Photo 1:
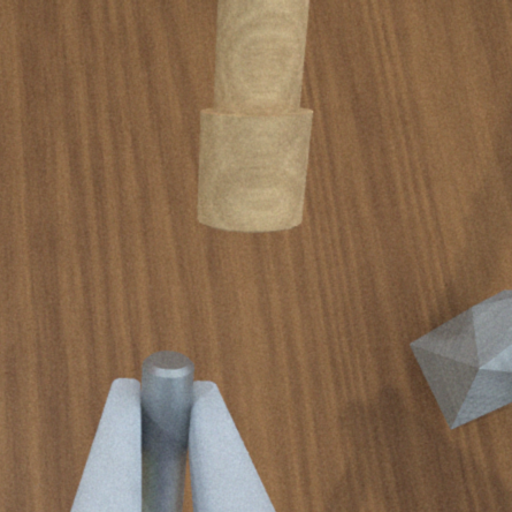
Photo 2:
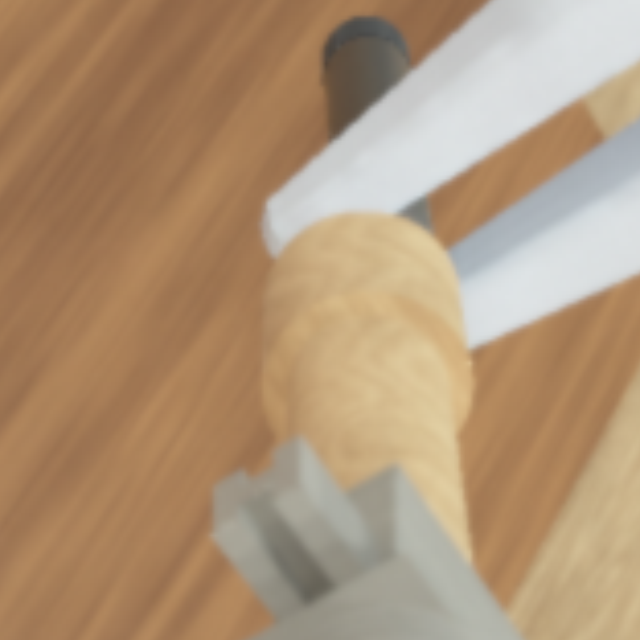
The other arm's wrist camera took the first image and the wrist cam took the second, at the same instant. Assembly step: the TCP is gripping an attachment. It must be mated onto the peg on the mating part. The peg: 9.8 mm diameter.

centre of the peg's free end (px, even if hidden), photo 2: [395, 304]
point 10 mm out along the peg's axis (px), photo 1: [171, 311]
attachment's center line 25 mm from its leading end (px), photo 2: [370, 434]
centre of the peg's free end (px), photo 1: [168, 359]

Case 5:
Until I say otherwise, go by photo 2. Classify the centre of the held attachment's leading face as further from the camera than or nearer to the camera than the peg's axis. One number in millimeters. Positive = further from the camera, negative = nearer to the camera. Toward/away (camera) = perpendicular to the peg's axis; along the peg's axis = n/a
-11.4

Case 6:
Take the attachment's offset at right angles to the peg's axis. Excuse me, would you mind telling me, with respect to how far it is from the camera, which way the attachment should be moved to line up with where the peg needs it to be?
Farther from the camera
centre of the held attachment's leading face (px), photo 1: [248, 219]
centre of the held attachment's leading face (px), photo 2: [361, 302]
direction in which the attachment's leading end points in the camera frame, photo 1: [0.02, 0.91, 0.42]
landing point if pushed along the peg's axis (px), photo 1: [232, 367]
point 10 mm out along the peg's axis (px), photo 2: [399, 342]
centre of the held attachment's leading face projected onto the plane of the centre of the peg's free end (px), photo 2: [352, 197]

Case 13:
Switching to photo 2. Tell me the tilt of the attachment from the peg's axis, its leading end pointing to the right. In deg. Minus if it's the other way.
0.6
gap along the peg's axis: 27.9 mm

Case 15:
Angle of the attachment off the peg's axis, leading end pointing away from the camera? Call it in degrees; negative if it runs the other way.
-2.9

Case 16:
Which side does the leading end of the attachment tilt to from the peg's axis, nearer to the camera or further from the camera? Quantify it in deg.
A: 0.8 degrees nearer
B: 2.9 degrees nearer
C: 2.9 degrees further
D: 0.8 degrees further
B
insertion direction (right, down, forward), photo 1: [-0.02, 0.89, 0.45]

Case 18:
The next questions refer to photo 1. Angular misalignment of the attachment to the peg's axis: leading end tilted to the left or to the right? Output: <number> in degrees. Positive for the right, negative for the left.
2.5

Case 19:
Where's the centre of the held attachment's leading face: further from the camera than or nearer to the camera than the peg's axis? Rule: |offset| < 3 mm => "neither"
neither

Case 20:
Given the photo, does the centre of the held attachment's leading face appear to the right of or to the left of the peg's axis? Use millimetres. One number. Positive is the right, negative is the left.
11.8

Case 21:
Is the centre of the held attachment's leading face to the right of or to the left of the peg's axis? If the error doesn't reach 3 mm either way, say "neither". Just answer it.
right
